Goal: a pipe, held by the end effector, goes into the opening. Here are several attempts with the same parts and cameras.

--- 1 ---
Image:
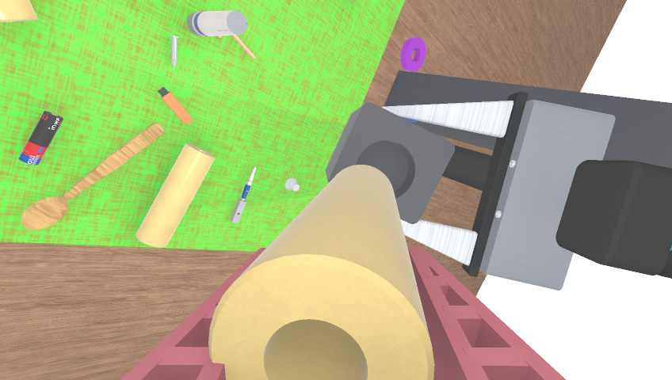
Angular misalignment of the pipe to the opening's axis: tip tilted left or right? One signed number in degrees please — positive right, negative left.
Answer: 11
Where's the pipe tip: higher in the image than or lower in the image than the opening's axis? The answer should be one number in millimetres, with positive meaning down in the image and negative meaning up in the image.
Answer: 12.5
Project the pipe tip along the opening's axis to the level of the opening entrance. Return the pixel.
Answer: (356, 191)

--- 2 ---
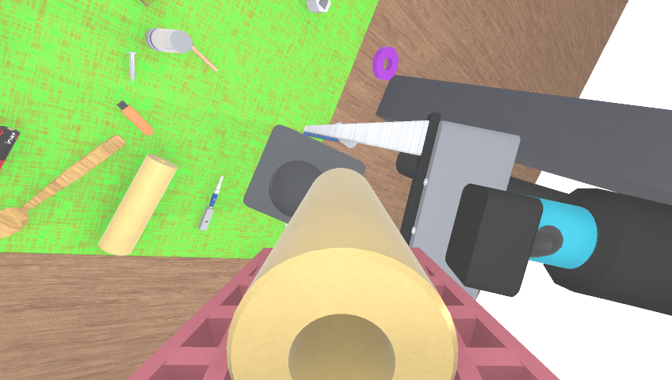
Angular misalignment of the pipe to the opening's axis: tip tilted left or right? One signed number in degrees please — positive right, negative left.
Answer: 4
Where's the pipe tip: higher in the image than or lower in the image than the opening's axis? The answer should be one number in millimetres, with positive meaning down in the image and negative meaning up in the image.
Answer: 2.1
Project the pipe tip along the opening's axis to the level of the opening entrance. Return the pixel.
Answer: (338, 192)

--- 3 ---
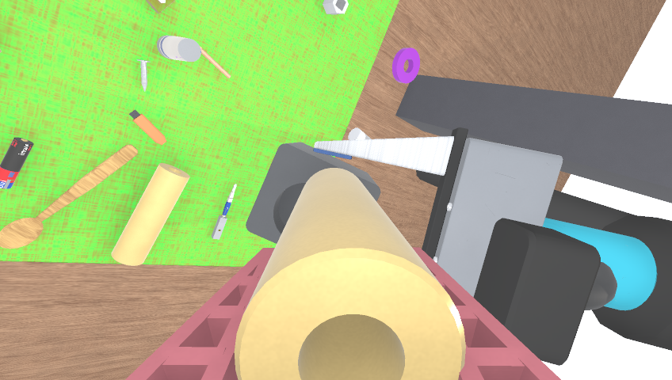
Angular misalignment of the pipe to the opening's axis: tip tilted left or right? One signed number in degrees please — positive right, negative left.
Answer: -2
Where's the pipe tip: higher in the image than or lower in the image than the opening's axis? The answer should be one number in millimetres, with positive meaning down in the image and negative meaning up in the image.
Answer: -9.3
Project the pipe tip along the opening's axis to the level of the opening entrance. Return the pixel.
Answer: (334, 199)

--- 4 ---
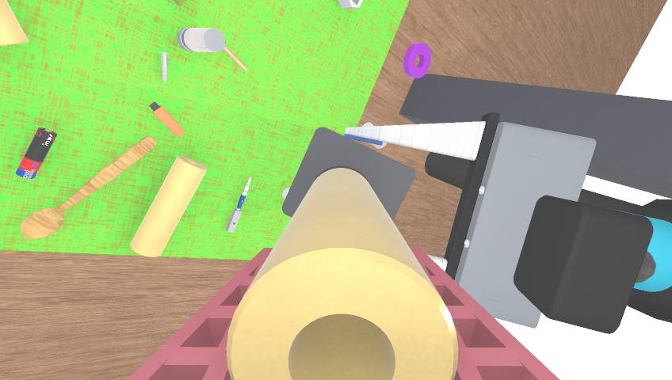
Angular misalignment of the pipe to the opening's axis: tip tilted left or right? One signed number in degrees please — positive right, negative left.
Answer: 0
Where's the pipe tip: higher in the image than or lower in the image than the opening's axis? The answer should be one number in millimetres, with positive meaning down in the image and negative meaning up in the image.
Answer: 0.1
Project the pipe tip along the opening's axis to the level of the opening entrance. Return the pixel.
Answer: (340, 197)

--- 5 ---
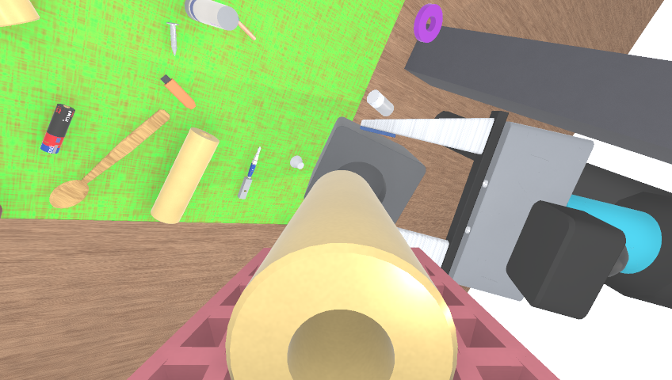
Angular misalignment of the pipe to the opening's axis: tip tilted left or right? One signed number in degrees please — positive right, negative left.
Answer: -1
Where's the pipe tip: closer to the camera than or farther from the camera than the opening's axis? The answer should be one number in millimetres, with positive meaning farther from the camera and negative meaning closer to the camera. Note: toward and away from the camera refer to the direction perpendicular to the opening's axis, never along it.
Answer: -2.5
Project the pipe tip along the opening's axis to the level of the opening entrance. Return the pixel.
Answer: (341, 187)

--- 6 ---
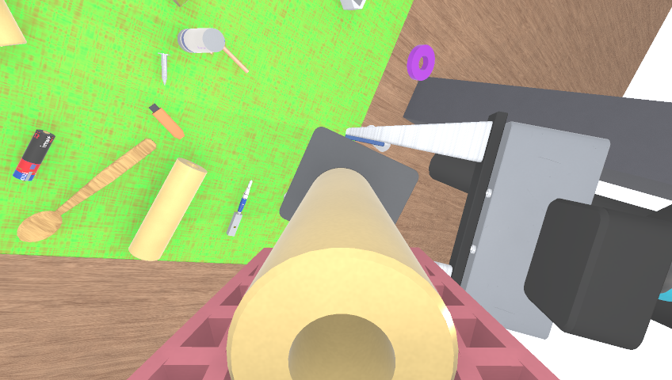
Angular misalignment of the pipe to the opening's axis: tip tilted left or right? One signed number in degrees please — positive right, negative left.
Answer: -1
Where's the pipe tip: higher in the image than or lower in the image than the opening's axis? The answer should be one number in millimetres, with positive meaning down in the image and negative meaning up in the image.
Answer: -0.1
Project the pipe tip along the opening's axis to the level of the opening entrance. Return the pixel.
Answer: (340, 200)

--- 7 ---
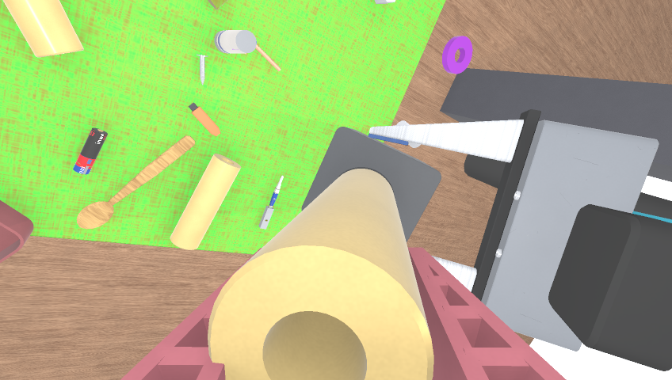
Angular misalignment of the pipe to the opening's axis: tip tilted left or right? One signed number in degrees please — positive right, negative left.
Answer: 0
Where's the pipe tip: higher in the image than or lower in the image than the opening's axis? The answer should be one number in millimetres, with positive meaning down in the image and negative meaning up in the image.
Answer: 0.3
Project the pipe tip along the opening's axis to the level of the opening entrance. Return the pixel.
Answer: (361, 200)

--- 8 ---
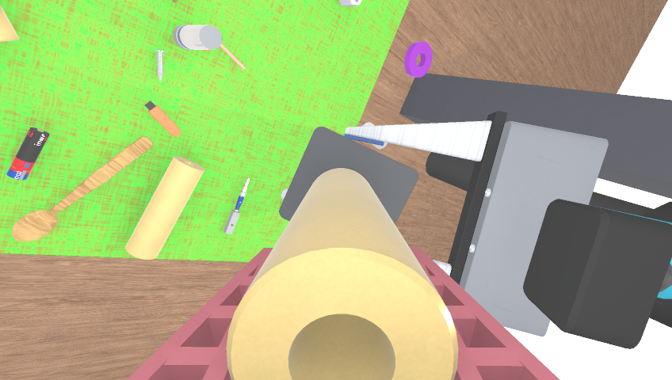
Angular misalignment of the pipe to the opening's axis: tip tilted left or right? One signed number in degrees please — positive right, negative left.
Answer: 0
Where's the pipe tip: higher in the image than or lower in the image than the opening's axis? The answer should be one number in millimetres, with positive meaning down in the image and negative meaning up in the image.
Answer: 0.0
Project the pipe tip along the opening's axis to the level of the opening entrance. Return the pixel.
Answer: (340, 200)
